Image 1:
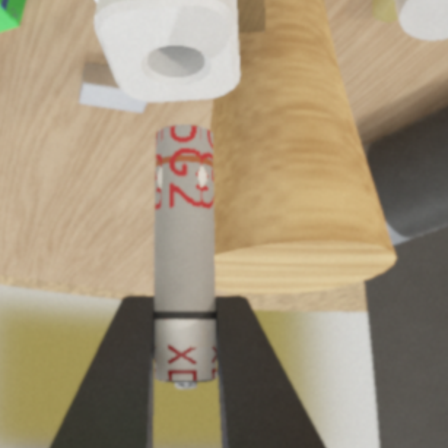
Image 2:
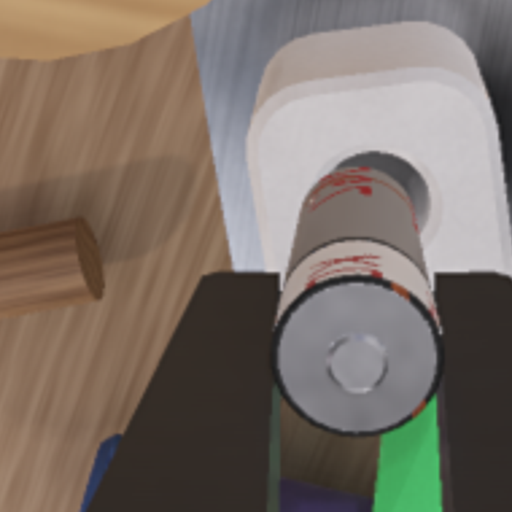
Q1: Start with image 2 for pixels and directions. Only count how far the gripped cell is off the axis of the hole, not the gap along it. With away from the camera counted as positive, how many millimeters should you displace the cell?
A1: 3.1 mm

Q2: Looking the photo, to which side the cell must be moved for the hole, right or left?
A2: Right

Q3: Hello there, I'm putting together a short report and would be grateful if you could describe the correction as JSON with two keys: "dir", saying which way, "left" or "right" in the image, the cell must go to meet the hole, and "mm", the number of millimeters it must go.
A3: {"dir": "right", "mm": 1.7}

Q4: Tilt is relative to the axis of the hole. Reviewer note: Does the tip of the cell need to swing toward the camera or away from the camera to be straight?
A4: The tip needs to swing 9° toward the camera.

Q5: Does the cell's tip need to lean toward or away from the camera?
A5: It needs to lean toward the camera.

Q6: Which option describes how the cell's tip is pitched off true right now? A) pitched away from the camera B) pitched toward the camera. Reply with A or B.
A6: A
